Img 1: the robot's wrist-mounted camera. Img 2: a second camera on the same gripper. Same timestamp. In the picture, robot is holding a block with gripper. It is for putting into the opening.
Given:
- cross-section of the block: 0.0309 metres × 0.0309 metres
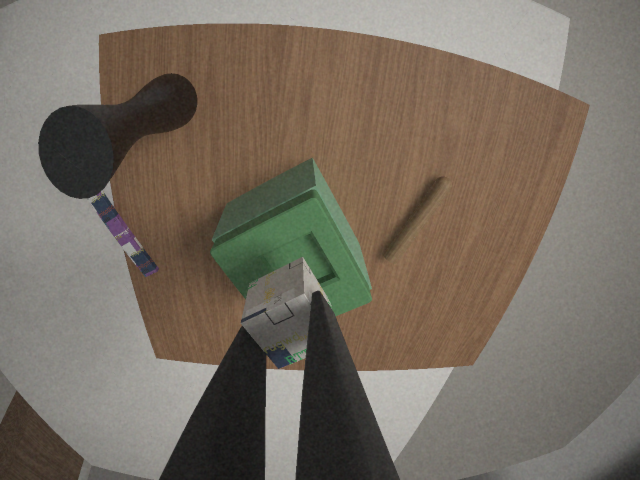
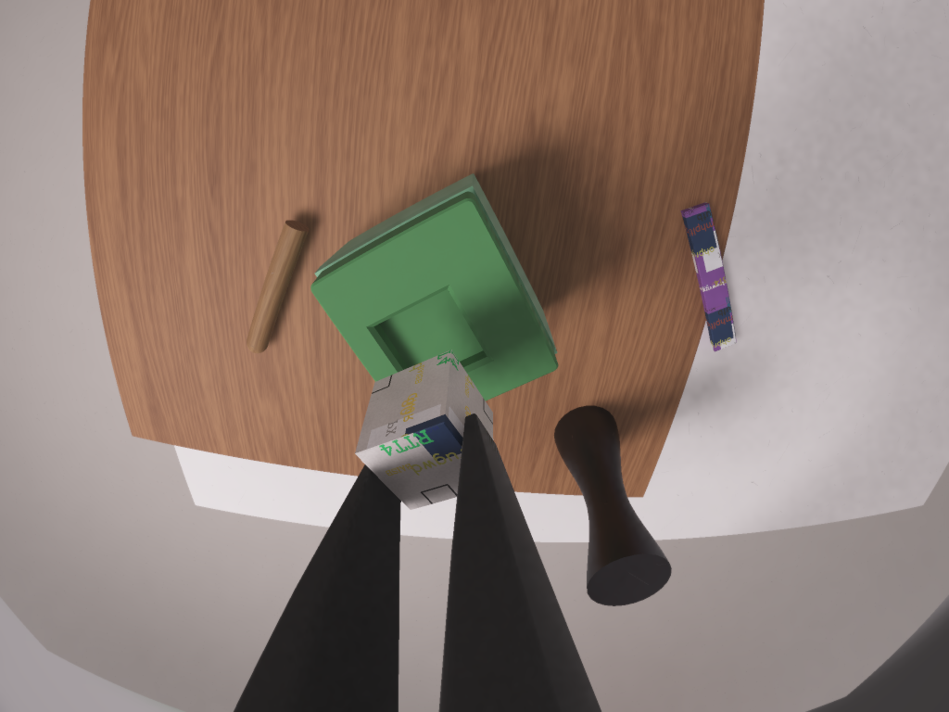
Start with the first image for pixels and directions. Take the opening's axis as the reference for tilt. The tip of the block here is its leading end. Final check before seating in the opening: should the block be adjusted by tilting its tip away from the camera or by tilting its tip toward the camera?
It should be adjusted by tilting its tip 6° toward the camera.
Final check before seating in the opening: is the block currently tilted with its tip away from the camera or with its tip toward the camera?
It is tilted with its tip 6° away from the camera.
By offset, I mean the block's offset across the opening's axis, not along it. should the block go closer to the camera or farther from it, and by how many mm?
farther from the camera, 4.8 mm
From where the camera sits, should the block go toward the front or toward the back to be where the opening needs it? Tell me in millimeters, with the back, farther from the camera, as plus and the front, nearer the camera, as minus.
+4.8 mm
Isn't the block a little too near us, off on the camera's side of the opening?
Yes
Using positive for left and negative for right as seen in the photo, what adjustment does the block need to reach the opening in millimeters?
-3.3 mm
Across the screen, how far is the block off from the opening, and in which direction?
3.3 mm to the left
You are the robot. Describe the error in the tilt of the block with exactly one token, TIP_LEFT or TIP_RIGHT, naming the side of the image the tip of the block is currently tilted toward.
TIP_LEFT
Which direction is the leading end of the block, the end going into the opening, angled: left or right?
left
